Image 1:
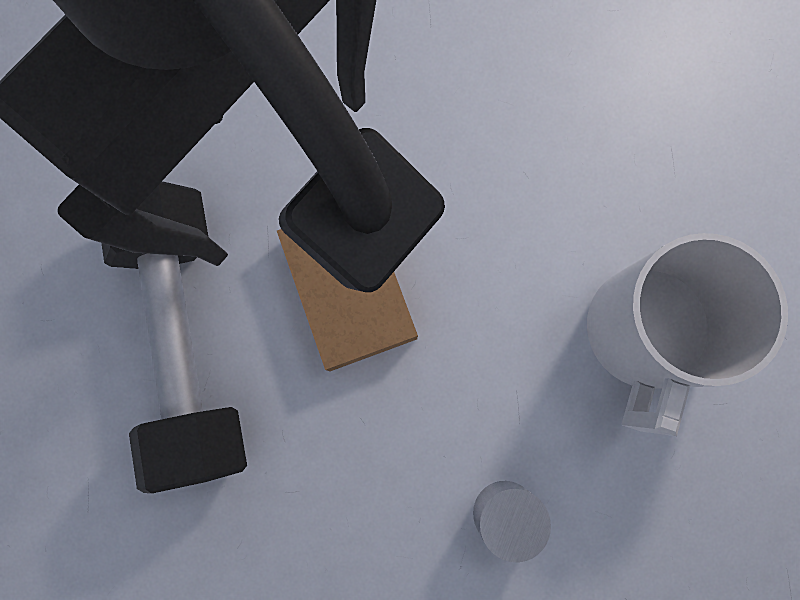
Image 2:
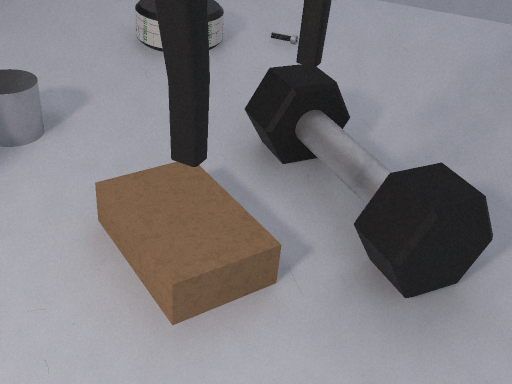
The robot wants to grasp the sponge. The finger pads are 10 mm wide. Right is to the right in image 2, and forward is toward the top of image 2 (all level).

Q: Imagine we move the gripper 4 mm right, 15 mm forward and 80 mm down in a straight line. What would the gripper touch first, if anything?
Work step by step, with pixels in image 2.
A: Path of the gripper's tip: (258, 102) to (253, 234)
Height above the table: 108 mm to 28 mm
Nothing is in the way.
Answer: Nothing
